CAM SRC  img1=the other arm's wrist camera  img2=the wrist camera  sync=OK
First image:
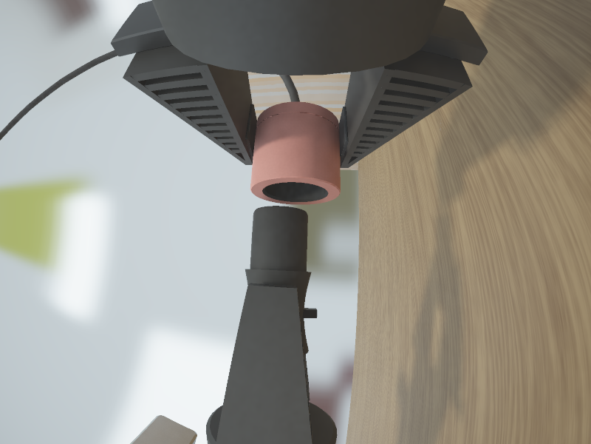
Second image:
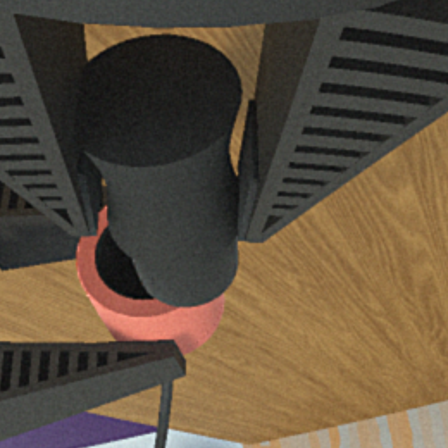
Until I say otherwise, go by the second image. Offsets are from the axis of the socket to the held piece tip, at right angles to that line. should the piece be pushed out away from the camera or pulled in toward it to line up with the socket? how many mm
pushed out away from the camera, 8.5 mm
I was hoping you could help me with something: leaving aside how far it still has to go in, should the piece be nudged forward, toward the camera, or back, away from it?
back
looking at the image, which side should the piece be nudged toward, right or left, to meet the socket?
left
